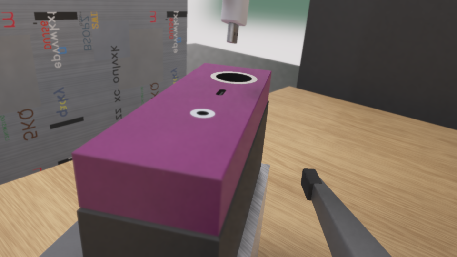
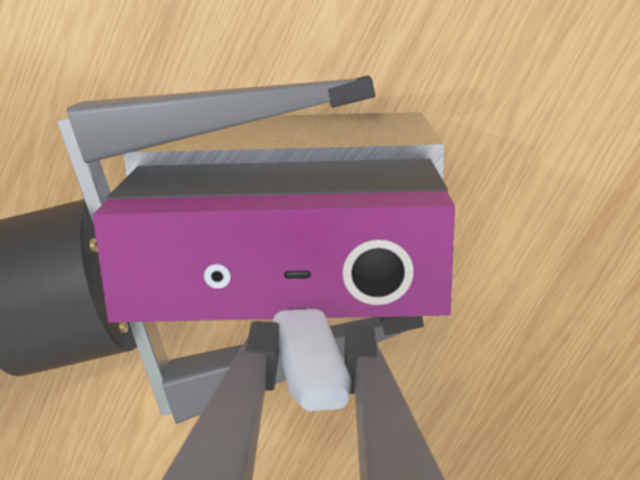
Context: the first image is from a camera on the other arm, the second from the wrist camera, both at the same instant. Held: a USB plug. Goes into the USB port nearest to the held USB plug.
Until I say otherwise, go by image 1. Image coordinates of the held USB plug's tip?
[231, 43]

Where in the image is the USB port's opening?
[221, 92]

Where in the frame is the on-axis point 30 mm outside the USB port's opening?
[225, 13]

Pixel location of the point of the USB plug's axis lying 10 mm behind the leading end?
[234, 15]

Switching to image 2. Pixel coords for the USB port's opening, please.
[297, 274]

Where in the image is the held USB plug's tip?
[295, 310]

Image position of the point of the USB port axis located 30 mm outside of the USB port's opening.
[293, 317]

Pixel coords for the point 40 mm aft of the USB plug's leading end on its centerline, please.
[319, 382]

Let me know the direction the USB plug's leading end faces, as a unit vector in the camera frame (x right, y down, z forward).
[-0.17, -0.34, 0.93]

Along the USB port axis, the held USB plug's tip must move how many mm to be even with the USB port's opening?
19.6 mm

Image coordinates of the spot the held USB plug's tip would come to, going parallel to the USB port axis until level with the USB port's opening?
[298, 283]

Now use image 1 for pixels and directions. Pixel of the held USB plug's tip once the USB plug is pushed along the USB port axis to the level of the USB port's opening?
[228, 93]

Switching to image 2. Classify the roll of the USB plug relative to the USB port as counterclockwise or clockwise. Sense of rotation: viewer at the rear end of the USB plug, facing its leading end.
clockwise

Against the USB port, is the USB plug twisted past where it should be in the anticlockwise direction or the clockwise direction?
clockwise

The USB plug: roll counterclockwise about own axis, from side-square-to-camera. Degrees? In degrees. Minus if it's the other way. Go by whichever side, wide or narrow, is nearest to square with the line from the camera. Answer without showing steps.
-17.9

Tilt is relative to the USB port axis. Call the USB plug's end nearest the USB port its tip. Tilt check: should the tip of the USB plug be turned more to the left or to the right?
right

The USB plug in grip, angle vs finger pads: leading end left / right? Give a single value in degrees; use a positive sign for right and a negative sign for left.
-10.4

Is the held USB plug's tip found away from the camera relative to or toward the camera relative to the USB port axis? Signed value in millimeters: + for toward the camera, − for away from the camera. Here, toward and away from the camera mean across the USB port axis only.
-2.9

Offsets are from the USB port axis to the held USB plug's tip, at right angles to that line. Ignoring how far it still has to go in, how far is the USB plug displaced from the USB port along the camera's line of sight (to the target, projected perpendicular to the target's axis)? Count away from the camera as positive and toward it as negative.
+2.9 mm
